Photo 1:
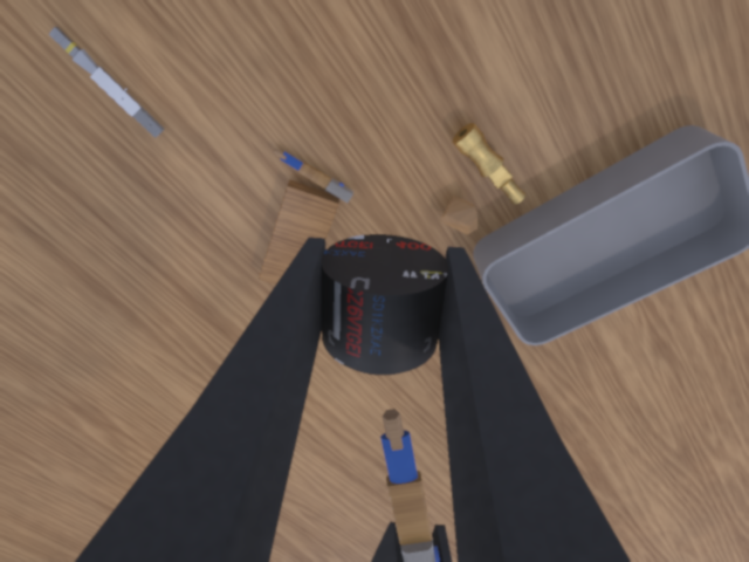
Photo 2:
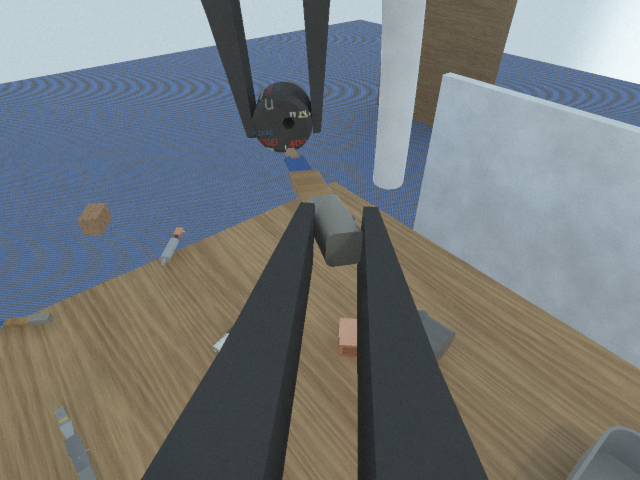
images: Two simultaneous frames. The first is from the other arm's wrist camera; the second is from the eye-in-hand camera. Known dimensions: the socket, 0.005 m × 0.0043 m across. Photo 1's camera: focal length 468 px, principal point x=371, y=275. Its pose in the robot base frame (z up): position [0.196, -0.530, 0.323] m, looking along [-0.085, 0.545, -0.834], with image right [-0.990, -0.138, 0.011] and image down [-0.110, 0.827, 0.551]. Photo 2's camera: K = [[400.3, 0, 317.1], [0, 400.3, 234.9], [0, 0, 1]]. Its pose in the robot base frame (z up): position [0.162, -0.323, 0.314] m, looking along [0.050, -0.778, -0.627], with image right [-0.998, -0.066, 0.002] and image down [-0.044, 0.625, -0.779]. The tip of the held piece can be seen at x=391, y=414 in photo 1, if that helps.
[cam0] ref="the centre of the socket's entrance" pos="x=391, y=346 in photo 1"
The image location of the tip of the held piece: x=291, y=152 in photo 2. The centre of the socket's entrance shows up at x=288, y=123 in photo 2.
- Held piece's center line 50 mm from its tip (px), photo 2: x=329, y=222

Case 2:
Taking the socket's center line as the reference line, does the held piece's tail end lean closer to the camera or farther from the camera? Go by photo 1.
Closer

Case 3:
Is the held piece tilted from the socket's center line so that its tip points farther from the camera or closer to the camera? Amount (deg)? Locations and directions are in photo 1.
Farther, 3 degrees

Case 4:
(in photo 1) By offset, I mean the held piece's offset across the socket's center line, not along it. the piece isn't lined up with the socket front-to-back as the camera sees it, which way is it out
back, away from the camera

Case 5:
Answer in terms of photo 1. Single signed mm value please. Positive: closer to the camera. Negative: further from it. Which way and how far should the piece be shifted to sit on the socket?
2.7
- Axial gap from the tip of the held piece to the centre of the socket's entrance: 21.7 mm

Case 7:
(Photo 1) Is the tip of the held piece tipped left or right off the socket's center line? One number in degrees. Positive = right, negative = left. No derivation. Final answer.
-13

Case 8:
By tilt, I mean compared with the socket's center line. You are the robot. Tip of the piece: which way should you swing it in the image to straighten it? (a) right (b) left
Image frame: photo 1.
a

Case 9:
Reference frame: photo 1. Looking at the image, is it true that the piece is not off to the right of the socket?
No
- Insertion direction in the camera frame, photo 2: [-0.02, -0.58, 0.82]
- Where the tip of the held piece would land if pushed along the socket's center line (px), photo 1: x=398, y=339
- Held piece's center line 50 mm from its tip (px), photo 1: x=418, y=552
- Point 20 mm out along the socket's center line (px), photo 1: x=385, y=417
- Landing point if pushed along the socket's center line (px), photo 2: x=292, y=129

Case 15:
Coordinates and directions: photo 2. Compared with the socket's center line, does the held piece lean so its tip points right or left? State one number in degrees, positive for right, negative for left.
-12
